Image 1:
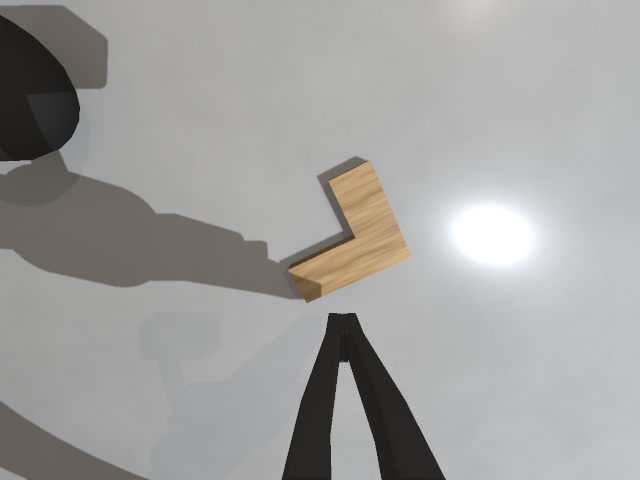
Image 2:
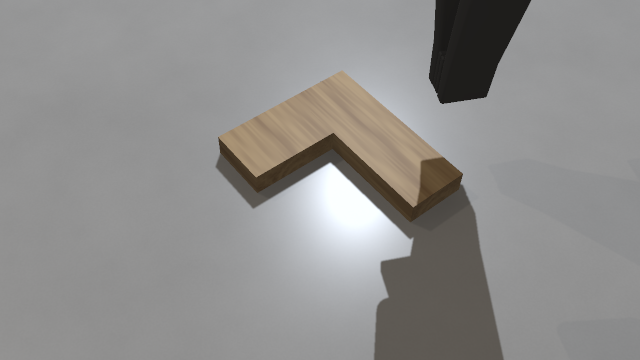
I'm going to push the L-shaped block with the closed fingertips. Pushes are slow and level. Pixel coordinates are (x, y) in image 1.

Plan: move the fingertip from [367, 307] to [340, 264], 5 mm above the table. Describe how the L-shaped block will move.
It slides, and turns clockwise by about 25° (seen from above).
